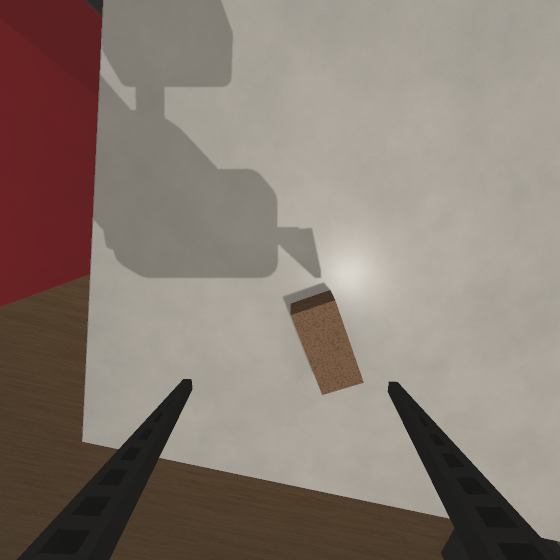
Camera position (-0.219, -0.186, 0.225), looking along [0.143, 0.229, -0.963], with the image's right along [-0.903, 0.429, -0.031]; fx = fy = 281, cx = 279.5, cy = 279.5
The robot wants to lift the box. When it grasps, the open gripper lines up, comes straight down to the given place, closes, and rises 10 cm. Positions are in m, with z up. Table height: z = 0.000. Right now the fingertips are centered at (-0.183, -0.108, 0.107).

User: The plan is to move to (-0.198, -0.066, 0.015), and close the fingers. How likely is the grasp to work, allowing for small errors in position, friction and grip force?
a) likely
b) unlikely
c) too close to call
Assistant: a
